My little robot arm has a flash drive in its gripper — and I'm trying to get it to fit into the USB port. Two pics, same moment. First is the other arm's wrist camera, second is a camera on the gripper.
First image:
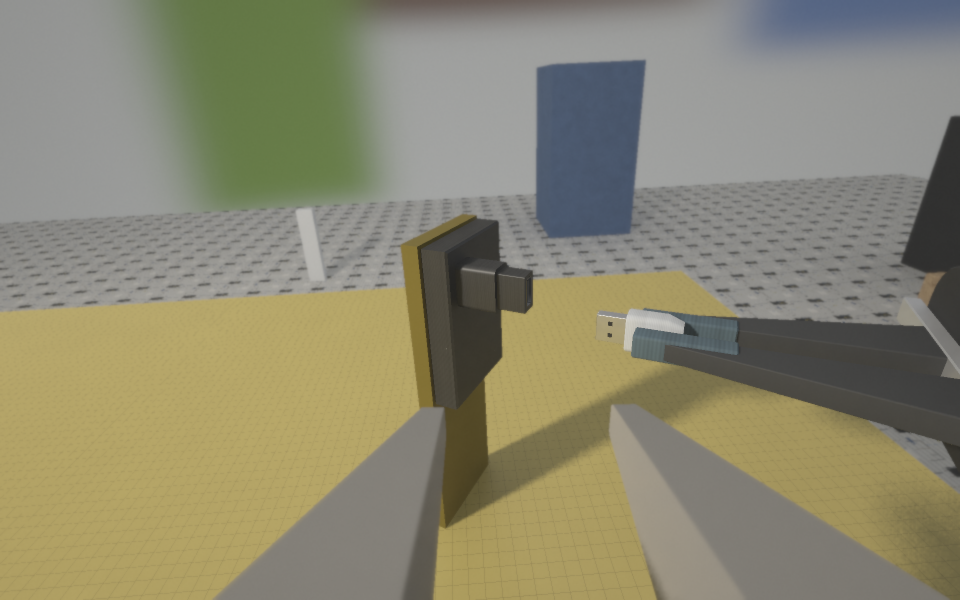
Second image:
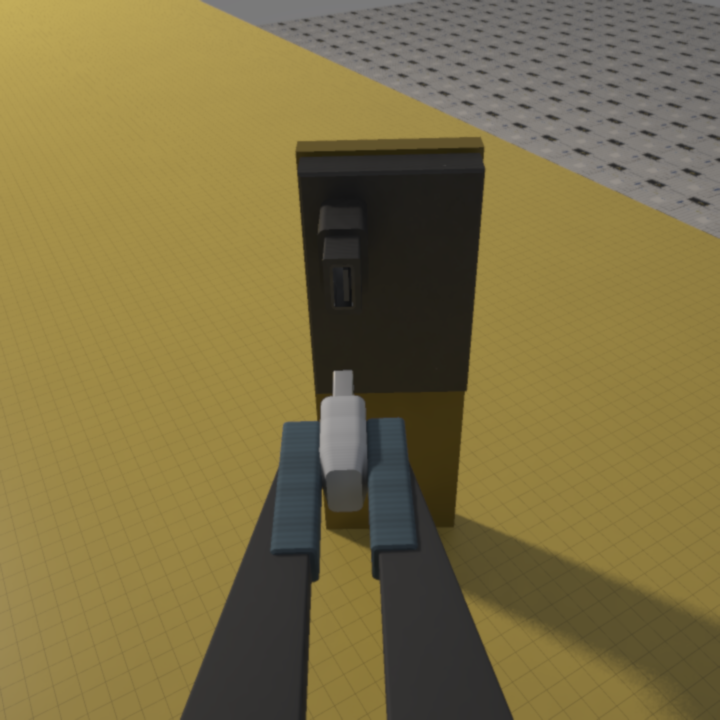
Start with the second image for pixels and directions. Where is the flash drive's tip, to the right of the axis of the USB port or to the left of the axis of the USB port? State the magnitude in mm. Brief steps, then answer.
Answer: Tip at (344,389), USB port at (342,287)
Gap along the axis ≈ 30.4 mm
Pushed straight in, it lands at (346,319)
Its miss has a component of 4.7 px right
Scale that way ≈ 3.69 px/mm
Offset = 4.7 / 3.69 = 1.3 mm
Answer: 1.3 mm right
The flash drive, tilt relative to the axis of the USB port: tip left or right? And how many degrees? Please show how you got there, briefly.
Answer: Tip at (344,389)
30 mm back along its center line: (344,480)
If it were straight, that would be at (341,481)
The difference has a component of 3.1 px right
At about 4.81 px/mm, that's 3.1 / 4.81 = 0.6 mm
Its tail end leans asin(0.6 / 30) = 1° that way, so its tip points left
Answer: 1 degree left
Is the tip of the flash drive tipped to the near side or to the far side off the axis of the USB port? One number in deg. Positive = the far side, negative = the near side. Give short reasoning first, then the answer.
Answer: If it were straight, the flash drive would be seen about 39° from end-on
It's seen about 39° from end-on
Its tail end leans 39 - 39 = 0°
Answer: 0
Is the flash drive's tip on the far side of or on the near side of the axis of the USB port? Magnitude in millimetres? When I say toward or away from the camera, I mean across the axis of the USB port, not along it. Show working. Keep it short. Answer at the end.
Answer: The second image: tip at (344,389), USB port at (342,287)
The first image: tip at (597,325), USB port at (528,292)
Let g be the gap along the axis, d the offset away from the second image's camera, and s the offset to the right in the second image
s ≈ 1.3 mm
In the second image it looks 24.6 mm out along the axis: 0.52 g + 0.86 d - 0.01 s = 24.6
In the first image it looks 30.3 mm out along the axis: 0.94 g + 0.12 d + 0.32 s = 30.3
Solving: g = 30.5 mm, d = 10.2 mm
Answer: 10.2 mm to the far side
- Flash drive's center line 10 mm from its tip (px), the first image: (621,328)
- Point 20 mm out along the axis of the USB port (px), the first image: (573,299)
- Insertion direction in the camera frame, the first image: [-0.89, -0.15, 0.43]
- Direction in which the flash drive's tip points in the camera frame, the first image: [-0.90, -0.14, 0.42]
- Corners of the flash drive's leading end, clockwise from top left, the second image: (333,370), (352,369), (354,408), (336,409)
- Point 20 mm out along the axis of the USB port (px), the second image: (340,329)
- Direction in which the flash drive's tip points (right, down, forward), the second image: [-0.02, -0.59, 0.81]
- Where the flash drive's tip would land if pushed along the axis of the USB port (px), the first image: (529,312)
